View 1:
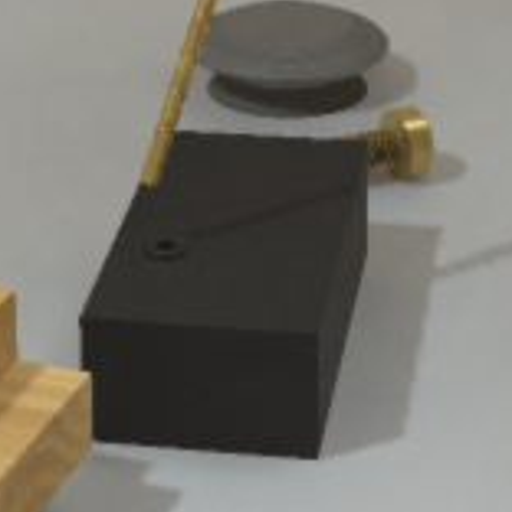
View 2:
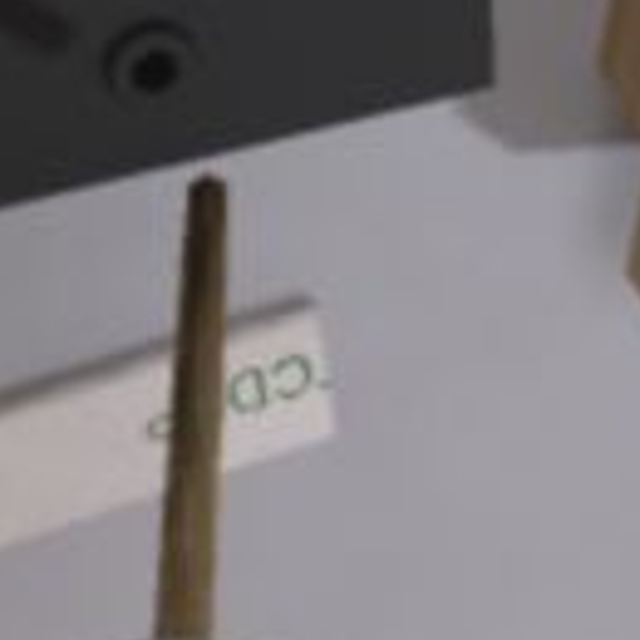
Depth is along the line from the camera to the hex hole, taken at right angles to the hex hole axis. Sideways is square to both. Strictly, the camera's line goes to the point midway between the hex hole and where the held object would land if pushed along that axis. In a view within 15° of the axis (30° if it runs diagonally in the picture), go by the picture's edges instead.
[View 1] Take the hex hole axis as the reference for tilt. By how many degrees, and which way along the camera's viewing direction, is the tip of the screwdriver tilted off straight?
15° toward the camera

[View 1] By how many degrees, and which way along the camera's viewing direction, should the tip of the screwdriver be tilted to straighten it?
15° away from the camera

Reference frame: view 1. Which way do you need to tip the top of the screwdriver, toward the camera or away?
toward

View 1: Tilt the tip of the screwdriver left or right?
Right

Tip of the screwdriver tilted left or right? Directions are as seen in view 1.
Left

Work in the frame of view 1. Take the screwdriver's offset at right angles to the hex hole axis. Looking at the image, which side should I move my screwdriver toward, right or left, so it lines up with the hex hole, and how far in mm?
Right, 3 mm

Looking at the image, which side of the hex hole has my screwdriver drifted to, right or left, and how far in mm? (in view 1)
Left, 3 mm
